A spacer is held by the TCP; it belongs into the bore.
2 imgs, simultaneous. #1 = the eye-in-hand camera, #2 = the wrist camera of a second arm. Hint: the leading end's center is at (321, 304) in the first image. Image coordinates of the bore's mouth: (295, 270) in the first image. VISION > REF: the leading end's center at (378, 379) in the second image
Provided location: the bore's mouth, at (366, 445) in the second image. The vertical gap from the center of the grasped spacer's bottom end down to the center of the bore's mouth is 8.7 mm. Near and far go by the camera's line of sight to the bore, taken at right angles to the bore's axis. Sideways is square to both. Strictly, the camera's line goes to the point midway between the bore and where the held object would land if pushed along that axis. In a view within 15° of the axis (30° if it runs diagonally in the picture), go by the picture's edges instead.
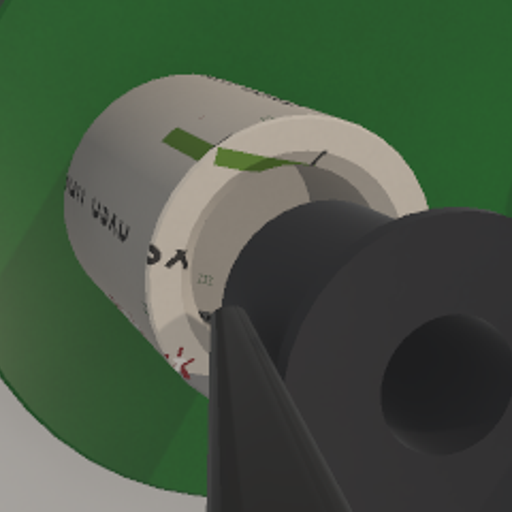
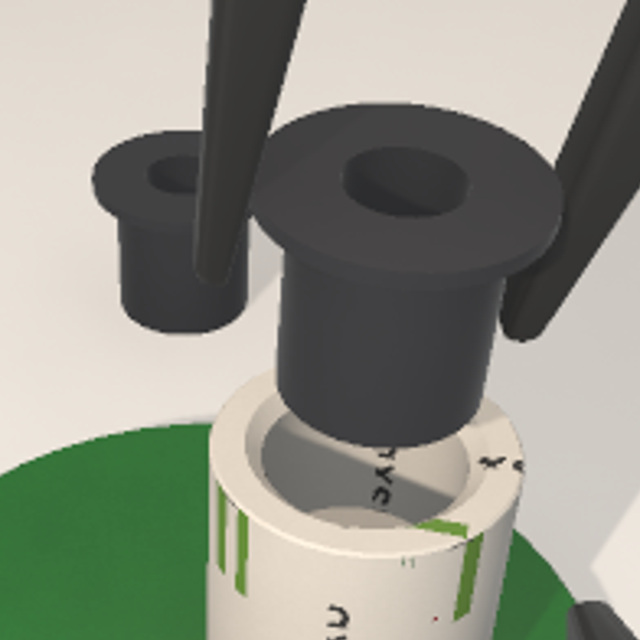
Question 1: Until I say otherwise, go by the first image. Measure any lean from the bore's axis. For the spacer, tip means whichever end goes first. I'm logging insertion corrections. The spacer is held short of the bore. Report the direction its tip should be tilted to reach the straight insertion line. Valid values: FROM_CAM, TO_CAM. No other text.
TO_CAM
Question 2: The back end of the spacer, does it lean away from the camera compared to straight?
No
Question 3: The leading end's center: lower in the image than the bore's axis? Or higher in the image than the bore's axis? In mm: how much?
lower, 2 mm
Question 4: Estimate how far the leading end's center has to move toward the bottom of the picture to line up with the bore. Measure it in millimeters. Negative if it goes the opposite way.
-2
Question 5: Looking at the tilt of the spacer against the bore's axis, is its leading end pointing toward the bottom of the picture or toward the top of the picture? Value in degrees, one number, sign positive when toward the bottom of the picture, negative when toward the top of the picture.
0.8
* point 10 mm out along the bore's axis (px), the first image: (334, 295)
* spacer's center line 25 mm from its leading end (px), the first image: (441, 381)
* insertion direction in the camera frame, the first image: [-0.24, -0.23, 0.94]
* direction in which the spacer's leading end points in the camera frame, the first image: [-0.23, -0.20, 0.95]
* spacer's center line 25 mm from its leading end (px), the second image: (404, 191)
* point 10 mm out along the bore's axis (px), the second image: (373, 377)
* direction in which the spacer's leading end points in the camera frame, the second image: [-0.03, 0.72, 0.69]
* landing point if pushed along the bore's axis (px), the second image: (372, 437)
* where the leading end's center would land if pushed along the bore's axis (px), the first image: (288, 281)
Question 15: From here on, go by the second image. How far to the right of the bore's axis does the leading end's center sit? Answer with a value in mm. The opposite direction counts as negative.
1
